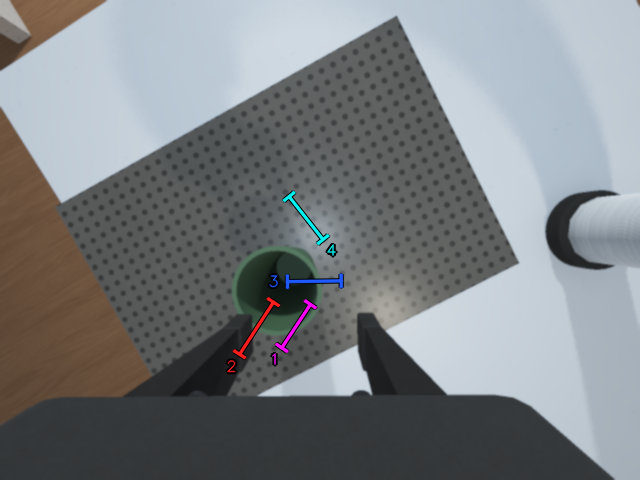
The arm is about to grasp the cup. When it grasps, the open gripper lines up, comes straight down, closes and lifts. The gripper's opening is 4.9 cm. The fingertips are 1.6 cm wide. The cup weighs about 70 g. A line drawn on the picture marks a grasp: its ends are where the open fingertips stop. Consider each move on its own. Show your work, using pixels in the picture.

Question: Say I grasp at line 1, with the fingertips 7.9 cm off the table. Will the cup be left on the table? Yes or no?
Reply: Open fingertips: (281, 347) and (310, 304)
Way in: a finger hits the cup at (312, 310).
Answer: Yes

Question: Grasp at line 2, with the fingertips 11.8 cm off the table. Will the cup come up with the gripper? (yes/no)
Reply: Open fingertips: (239, 354) and (273, 302)
Way in: clear.
Between the pads: nothing. They close 0.3 cm short of it.
Answer: no

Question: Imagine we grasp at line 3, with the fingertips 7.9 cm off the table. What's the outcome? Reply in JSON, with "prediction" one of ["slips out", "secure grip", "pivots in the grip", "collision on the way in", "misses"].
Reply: Open fingertips: (287, 281) and (341, 280)
Way in: clear.
The fingers overlap it by 3.6 cm from their tips.
Width at the pads: 0.5 cm
Once gripped, the pads press on it about 10° from head-on.
Weight: about 70 g
Center of mass: (287, 276), 3.1 cm horizontally from the middle of where it's gripped
The pads can hold that.
Answer: {"prediction": "secure grip"}
